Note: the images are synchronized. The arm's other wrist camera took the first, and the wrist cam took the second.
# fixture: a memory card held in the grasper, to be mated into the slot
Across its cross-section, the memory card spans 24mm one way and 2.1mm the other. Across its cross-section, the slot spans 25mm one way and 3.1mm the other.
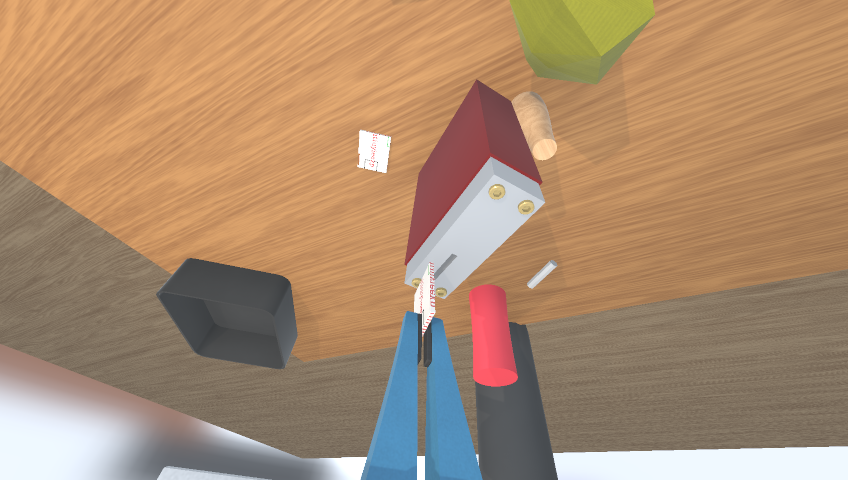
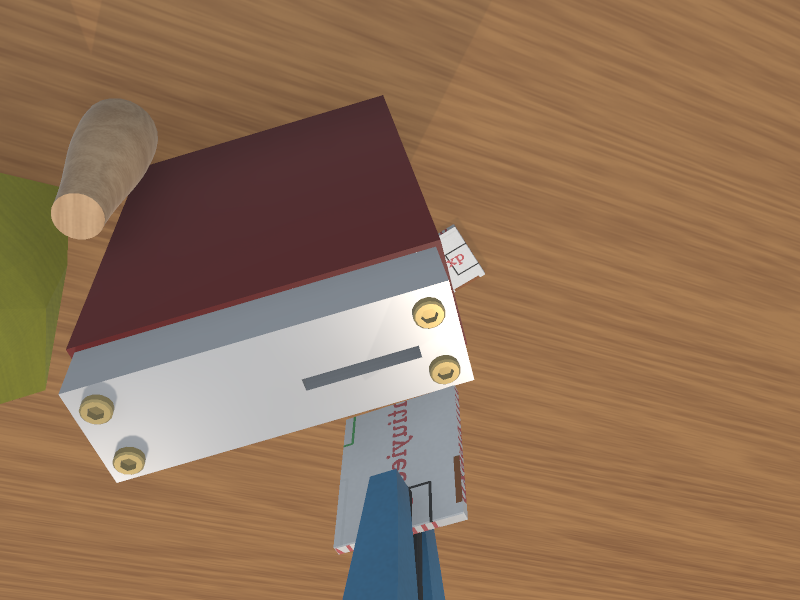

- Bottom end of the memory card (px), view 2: [401, 405]
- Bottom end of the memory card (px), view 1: [423, 279]
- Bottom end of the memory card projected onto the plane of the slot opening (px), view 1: [424, 270]
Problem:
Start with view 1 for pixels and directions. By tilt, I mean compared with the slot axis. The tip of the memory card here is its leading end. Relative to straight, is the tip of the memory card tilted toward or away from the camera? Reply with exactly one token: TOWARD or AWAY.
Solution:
AWAY
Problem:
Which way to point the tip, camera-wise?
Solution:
Toward the camera.
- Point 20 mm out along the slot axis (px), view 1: [440, 300]
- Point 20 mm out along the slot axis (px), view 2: [372, 433]
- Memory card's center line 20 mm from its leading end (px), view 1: [423, 309]
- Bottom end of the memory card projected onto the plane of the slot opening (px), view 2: [397, 386]
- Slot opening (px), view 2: [362, 368]
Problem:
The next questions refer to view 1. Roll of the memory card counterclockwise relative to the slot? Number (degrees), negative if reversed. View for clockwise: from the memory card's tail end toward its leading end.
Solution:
10
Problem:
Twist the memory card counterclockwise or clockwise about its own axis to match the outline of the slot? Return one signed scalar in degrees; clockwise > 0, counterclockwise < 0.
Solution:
10
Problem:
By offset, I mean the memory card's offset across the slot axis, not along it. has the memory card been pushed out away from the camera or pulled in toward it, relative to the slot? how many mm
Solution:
pushed out away from the camera, 1.8 mm
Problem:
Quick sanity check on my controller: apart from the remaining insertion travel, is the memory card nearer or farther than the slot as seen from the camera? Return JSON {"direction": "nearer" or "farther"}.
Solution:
{"direction": "farther"}
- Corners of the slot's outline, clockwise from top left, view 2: [301, 379], [418, 345], [422, 357], [306, 390]
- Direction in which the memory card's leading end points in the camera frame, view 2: [0.02, -0.57, 0.82]
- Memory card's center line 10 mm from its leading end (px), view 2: [400, 440]
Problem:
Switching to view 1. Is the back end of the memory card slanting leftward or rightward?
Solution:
It slants rightward.
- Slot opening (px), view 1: [441, 268]
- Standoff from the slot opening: 6.3 mm
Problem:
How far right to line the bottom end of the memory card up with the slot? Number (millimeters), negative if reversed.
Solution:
9.0
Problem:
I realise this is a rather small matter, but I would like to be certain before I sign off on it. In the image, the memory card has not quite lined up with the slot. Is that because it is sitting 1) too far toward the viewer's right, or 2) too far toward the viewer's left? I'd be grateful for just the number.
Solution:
2
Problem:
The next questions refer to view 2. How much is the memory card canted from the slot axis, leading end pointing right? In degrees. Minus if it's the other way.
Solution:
9
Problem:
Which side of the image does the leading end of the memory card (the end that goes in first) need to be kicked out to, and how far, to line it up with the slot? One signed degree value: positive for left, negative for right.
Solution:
9°
